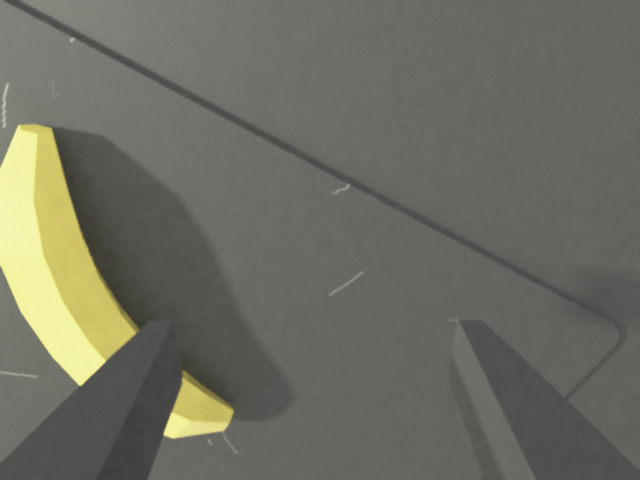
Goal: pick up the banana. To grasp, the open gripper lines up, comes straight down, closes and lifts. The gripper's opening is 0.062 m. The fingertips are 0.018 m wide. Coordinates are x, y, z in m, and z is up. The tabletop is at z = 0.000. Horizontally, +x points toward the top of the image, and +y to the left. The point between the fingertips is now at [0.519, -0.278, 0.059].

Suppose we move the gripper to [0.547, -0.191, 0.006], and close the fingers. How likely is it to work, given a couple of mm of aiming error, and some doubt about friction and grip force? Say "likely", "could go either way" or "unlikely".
likely
